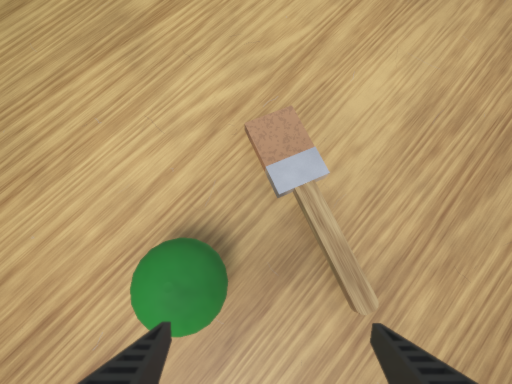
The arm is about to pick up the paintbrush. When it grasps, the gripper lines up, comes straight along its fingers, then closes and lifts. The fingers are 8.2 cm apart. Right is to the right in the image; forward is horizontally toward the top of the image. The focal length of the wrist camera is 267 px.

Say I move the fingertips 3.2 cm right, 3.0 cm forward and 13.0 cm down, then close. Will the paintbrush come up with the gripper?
No.

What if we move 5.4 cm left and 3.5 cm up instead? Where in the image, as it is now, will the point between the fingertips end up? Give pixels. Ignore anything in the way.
(90, 359)

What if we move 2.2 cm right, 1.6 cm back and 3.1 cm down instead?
(311, 354)

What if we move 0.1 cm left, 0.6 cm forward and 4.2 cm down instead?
(263, 304)

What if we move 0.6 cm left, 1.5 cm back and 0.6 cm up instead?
(257, 381)

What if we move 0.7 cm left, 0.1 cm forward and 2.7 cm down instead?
(254, 318)

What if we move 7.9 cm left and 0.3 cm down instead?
(80, 331)

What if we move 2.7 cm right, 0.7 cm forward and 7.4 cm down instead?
(301, 297)
